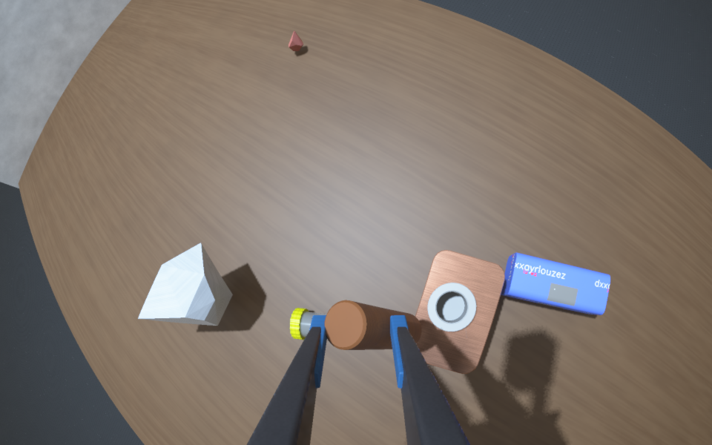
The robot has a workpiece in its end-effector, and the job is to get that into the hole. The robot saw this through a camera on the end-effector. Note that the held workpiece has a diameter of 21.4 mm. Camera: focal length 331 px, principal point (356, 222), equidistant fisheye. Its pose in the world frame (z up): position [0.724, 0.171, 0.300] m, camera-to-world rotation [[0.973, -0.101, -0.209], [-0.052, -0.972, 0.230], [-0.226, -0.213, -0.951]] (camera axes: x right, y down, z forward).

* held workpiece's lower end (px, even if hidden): (405, 330)
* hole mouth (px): (452, 307)
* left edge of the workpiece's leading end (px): (390, 331)
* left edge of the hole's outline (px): (436, 307)
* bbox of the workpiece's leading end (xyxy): [390, 315, 420, 346]
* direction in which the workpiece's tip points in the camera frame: [0.52, 0.32, 0.79]
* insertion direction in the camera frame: [0.23, 0.21, 0.95]
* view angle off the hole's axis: 4°
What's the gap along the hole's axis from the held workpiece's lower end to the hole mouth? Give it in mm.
Can't tell exactly from nearly end-on: probably 21 to 45 mm. A look from the side would settle it.
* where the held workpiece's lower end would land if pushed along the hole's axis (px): (409, 325)
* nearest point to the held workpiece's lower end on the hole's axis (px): (455, 309)
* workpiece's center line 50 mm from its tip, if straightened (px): (396, 343)
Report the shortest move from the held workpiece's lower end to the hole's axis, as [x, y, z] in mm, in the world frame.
[30.1, 10.3, 0.0]
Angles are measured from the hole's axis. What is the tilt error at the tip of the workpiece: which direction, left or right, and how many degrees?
Right, 19°
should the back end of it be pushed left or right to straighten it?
right
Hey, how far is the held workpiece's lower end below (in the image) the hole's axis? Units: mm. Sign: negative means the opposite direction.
11.9
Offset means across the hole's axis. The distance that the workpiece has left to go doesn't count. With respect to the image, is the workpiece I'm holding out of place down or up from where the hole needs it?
down
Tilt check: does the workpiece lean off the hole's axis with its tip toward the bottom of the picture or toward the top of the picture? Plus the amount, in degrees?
down, 8°
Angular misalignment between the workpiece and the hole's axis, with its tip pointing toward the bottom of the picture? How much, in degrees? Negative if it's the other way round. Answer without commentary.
8
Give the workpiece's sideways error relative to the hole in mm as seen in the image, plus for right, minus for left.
-29.6 mm
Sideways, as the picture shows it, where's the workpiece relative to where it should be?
Too far left
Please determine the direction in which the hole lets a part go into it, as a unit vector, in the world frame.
[0.00, 0.00, -1.00]
